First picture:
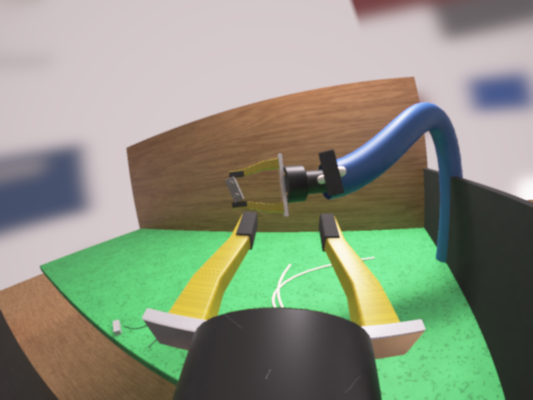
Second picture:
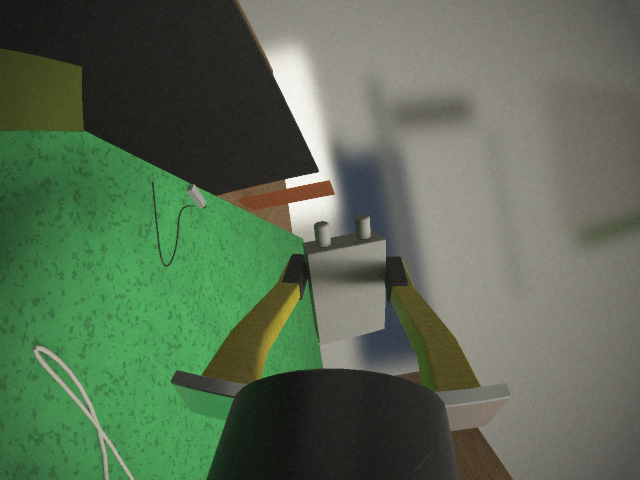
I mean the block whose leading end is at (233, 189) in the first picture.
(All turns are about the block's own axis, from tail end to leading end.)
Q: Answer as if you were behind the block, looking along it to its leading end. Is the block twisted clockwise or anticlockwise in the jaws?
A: clockwise

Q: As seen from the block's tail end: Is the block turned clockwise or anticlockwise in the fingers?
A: clockwise
